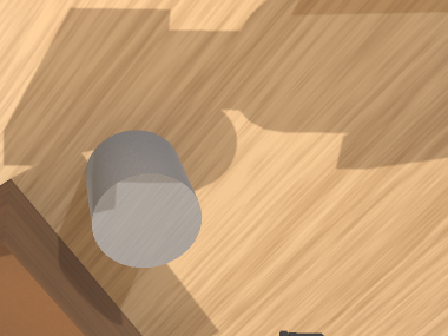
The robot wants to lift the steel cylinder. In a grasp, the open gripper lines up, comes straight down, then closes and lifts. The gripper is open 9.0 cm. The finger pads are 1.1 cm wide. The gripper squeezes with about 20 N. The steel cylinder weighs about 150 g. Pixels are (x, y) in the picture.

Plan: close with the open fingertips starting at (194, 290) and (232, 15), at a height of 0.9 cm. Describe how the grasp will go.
A finger catches its edge, and pushes it aside.
